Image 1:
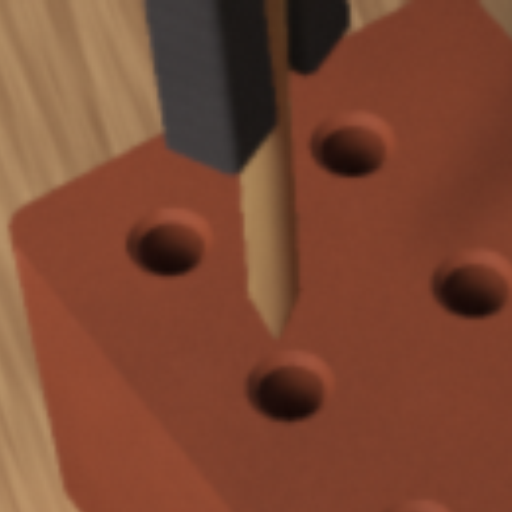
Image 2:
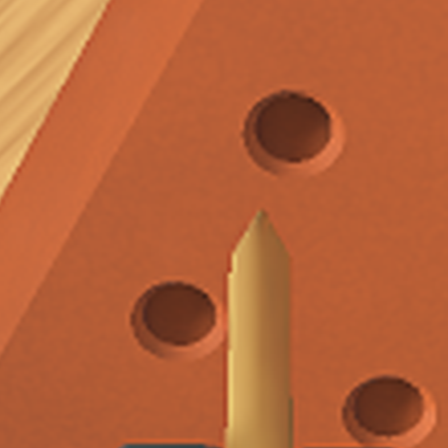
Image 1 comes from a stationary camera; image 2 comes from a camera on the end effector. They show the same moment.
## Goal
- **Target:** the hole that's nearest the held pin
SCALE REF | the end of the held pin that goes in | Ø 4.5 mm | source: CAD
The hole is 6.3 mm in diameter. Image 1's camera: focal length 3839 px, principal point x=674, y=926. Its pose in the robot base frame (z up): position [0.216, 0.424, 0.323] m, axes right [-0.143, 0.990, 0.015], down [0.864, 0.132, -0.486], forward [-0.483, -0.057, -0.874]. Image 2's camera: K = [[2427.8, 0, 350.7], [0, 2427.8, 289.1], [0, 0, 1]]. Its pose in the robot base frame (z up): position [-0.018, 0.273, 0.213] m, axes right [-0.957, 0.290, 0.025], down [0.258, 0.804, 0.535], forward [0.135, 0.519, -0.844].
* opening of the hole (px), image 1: x=290, y=386
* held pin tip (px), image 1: x=277, y=336
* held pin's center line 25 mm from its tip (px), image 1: x=266, y=153
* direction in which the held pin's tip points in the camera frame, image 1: [-0.05, 0.47, 0.88]
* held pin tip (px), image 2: x=261, y=213
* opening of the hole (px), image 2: x=293, y=134
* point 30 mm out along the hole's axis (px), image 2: x=296, y=339
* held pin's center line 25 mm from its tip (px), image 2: x=259, y=411
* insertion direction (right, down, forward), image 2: [-0.03, -0.54, 0.84]
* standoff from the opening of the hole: 11 mm
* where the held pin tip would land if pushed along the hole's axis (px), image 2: x=262, y=145
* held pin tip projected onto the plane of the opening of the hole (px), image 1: x=286, y=410

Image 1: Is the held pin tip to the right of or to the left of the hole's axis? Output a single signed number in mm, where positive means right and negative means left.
-1

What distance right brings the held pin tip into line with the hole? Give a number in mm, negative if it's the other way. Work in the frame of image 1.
1

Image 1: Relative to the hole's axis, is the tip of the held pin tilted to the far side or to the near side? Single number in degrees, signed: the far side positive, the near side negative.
1

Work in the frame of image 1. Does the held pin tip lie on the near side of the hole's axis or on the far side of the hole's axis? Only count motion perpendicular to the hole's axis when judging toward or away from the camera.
near side

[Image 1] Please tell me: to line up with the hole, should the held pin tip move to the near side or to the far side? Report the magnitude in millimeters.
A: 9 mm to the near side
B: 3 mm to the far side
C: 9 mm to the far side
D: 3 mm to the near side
B

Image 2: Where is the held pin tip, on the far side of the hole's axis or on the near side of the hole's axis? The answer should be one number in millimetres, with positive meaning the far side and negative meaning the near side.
1

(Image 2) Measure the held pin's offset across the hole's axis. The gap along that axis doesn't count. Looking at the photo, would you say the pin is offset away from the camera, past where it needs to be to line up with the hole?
Yes
